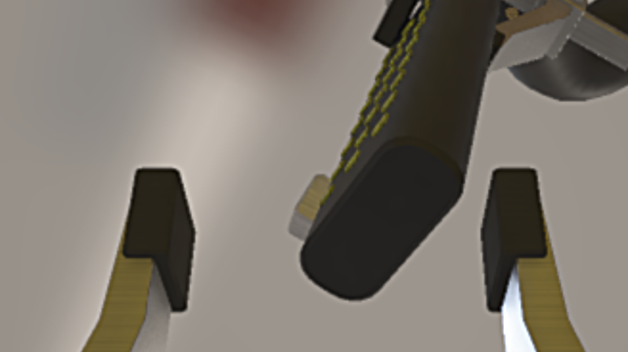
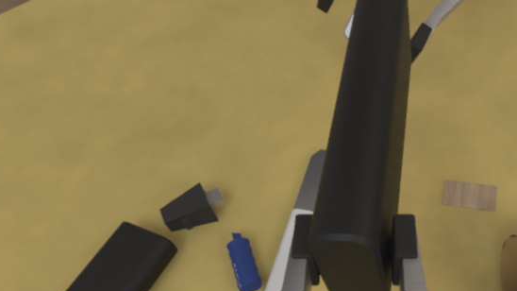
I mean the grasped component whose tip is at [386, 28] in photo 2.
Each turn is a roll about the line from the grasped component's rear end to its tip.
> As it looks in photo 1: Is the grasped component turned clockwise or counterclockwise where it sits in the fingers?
Clockwise
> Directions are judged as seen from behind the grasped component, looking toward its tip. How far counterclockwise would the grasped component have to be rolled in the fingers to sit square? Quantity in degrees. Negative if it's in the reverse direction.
-8.3
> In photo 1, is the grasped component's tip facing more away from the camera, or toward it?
Toward
